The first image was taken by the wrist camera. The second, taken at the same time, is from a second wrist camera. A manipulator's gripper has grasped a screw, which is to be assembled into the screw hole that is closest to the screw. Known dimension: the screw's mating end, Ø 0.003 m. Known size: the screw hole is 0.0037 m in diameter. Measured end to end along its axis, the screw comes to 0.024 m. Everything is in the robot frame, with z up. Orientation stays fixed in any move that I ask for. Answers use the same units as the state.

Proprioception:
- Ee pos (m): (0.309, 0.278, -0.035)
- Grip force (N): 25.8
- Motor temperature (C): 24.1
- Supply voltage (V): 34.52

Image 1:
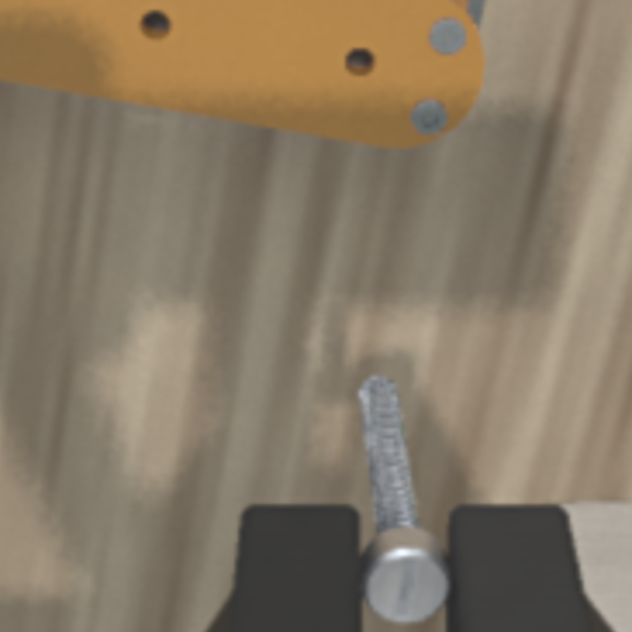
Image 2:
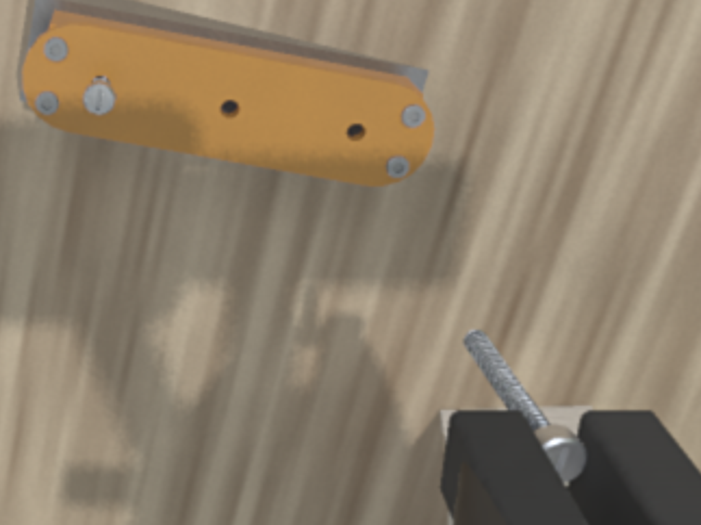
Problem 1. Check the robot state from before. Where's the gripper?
(0.309, 0.278, -0.035)

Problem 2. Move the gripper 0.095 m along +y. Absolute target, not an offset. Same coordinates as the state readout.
(0.309, 0.373, -0.035)

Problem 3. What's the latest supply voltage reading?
34.52 V
